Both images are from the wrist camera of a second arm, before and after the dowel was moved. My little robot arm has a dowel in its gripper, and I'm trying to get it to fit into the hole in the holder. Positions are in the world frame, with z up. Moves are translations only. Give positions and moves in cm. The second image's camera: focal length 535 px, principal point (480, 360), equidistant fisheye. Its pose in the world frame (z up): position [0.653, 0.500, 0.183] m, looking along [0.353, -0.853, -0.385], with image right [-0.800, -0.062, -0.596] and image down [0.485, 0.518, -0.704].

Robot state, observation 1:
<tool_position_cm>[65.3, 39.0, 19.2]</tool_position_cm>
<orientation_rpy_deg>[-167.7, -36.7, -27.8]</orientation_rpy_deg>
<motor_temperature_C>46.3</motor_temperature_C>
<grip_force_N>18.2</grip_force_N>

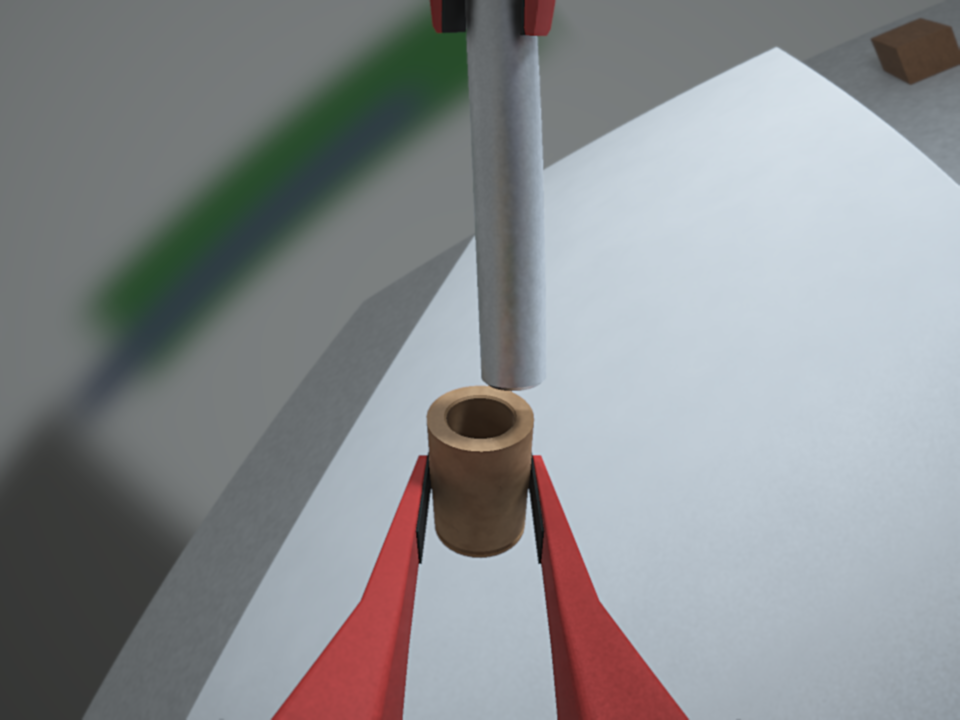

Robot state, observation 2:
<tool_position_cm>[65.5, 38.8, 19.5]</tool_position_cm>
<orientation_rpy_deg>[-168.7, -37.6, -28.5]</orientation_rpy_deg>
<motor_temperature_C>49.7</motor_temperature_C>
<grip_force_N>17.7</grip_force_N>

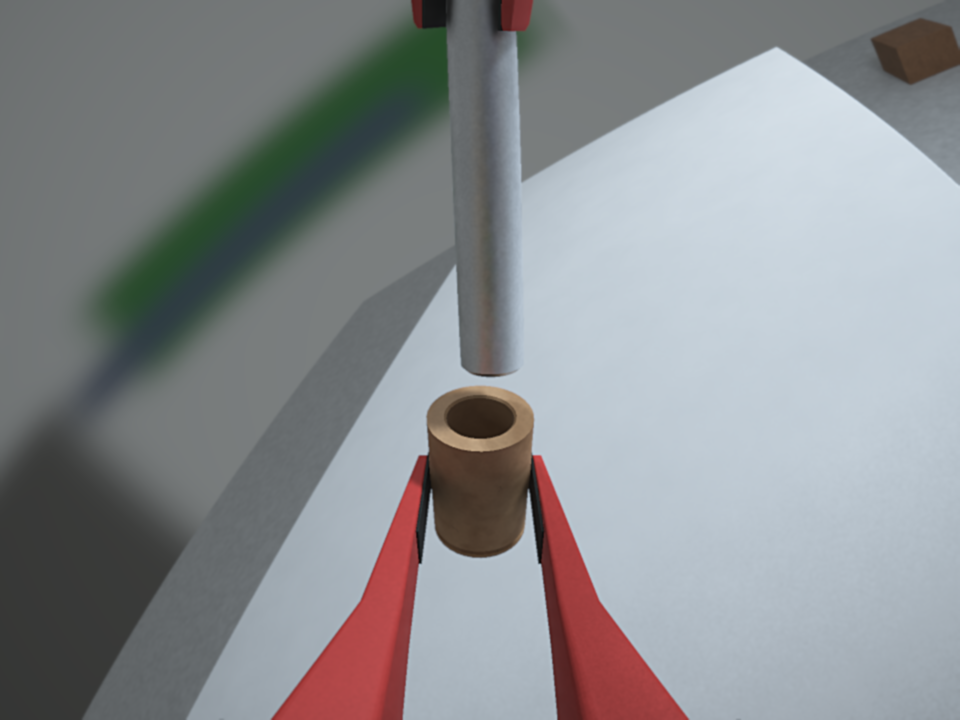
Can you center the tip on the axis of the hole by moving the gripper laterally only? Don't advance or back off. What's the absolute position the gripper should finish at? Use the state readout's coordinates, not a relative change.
[65.7, 39.3, 19.6]
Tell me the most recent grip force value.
17.7 N
